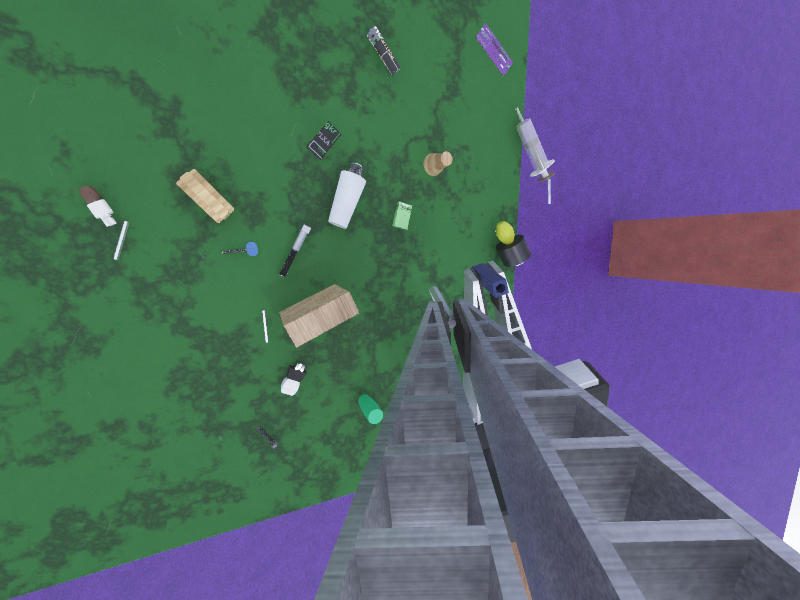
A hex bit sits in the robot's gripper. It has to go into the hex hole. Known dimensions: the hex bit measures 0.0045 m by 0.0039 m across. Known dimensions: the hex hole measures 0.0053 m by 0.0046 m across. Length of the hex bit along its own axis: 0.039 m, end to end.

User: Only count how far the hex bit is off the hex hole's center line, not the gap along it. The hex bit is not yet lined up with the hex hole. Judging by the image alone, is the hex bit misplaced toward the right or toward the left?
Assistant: Toward the left
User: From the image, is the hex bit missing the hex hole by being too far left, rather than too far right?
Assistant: Yes
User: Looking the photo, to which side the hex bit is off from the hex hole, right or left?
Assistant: Left
